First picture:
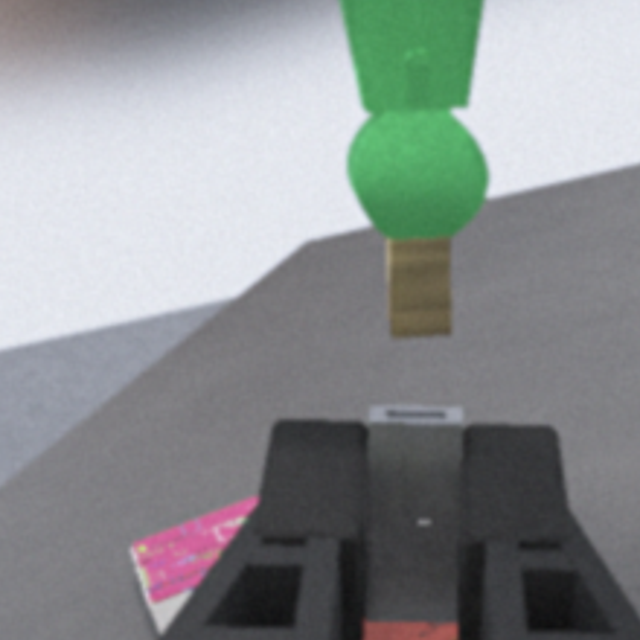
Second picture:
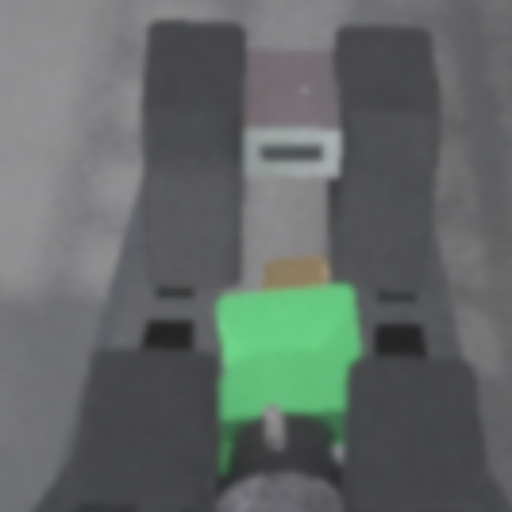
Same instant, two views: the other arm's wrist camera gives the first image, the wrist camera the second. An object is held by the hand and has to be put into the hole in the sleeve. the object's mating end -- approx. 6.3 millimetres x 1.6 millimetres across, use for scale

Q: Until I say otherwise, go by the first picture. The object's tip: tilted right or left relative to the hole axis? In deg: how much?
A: 3° right
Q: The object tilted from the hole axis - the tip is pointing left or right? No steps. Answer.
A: right
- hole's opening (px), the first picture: (416, 414)
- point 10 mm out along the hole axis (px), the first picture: (418, 325)
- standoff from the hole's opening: 11 mm
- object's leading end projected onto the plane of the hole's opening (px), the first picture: (418, 438)
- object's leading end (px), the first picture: (421, 335)
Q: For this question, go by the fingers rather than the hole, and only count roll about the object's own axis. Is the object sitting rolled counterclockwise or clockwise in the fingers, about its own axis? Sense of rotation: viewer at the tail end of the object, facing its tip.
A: counterclockwise
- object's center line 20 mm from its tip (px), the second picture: (289, 357)
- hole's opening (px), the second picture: (292, 152)
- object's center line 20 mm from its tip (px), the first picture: (415, 137)
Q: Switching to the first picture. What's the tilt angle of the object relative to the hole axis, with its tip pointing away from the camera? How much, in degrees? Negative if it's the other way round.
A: 0
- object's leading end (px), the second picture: (295, 264)
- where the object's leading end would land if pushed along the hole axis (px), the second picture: (293, 217)
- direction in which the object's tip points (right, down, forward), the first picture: [0.01, 0.94, 0.35]
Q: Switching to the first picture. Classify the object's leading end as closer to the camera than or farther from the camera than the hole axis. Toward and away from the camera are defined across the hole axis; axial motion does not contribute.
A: closer
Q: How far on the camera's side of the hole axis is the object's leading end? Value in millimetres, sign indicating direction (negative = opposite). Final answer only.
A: 8
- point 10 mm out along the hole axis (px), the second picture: (294, 191)
